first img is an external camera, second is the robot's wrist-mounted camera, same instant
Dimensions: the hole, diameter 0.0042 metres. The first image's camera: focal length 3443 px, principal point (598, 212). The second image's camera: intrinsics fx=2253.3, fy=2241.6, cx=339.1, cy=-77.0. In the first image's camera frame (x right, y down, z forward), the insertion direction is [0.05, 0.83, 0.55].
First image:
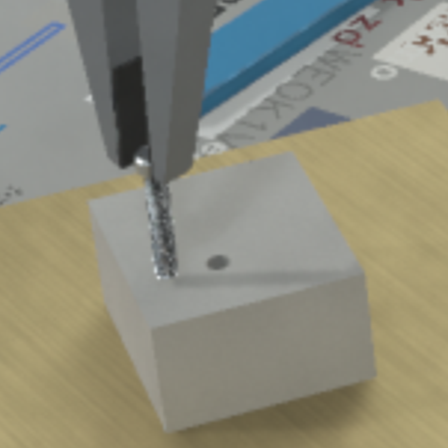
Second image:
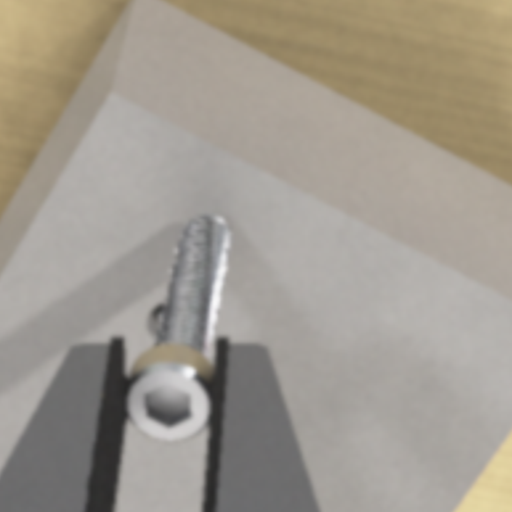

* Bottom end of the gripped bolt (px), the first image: (166, 273)
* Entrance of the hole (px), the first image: (218, 262)
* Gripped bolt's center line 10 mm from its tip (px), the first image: (161, 223)
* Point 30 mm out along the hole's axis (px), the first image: (196, 109)
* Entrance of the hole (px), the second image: (173, 324)
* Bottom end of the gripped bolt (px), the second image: (206, 235)
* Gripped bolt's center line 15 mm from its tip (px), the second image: (183, 336)
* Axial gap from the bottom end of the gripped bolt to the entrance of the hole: 1.8 mm
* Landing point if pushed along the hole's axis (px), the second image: (208, 224)
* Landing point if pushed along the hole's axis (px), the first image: (168, 281)
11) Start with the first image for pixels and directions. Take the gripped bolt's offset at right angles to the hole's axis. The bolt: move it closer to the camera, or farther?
Farther
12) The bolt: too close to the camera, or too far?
Too close
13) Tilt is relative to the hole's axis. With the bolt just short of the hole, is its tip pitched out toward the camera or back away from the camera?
Back away from the camera
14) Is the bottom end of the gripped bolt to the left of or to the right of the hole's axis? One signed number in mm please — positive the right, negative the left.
-8.6
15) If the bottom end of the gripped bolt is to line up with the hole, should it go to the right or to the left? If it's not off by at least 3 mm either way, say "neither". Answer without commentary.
Right
